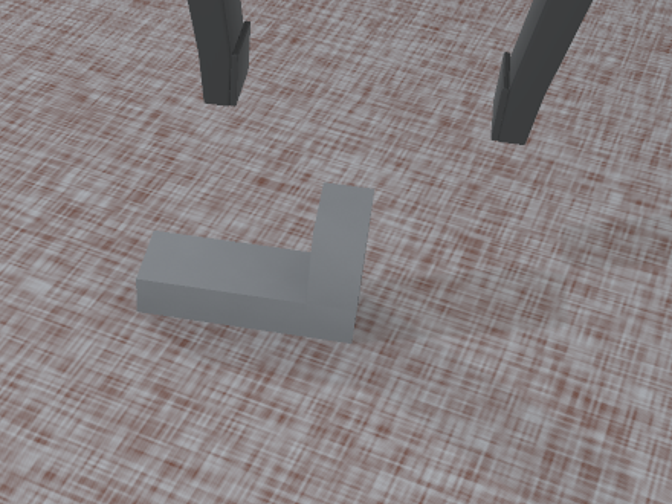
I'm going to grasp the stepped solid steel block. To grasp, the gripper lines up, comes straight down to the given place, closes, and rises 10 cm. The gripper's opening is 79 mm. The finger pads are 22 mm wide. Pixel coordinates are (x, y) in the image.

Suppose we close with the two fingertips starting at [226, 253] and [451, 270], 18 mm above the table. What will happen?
It's held firmly, and lifts cleanly.
